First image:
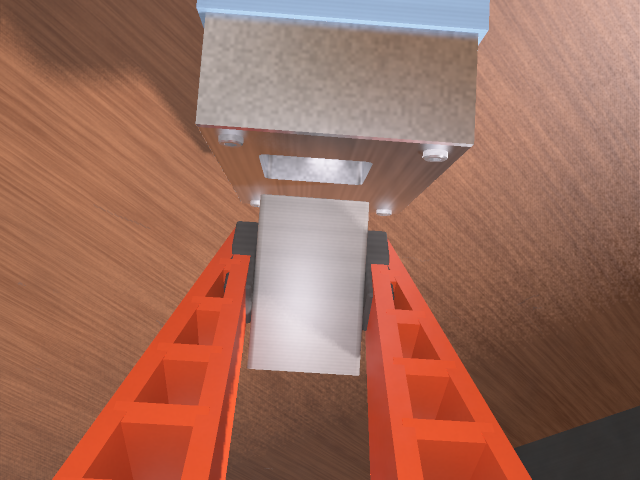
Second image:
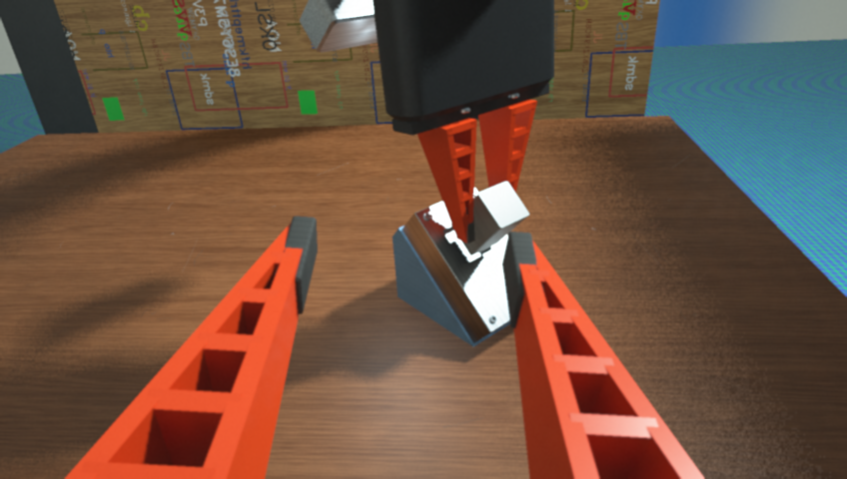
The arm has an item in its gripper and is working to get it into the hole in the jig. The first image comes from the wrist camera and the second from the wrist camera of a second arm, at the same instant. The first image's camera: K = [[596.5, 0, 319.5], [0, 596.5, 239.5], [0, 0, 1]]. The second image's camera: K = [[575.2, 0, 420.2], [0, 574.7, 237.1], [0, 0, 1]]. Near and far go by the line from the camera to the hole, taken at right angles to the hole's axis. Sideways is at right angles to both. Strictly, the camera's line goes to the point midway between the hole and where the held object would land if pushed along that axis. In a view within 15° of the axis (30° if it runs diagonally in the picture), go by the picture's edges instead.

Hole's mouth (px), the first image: [314, 170]
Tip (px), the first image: [313, 206]
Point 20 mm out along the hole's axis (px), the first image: [308, 262]
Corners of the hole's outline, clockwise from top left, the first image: [258, 153], [373, 162], [361, 185], [265, 178]
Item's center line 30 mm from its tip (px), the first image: [303, 346]
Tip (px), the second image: [474, 233]
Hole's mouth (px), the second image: [468, 240]
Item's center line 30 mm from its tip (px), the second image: [500, 207]
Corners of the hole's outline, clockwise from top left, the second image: [442, 230], [471, 217], [493, 249], [464, 264]
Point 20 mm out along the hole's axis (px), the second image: [484, 224]
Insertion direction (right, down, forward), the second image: [-0.38, 0.44, 0.81]
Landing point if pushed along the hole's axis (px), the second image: [468, 239]
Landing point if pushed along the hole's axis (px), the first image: [315, 170]
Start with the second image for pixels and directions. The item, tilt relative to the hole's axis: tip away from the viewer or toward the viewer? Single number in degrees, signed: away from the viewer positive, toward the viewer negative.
0
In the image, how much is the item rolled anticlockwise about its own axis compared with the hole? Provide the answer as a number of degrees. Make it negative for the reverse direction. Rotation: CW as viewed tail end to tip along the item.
-1
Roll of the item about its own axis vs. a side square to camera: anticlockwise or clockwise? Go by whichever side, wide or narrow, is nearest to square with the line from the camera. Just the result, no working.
Clockwise
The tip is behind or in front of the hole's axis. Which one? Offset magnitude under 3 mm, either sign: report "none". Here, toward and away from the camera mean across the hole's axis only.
none
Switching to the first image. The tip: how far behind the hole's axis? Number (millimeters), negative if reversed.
0
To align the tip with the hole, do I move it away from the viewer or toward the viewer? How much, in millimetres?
0 mm
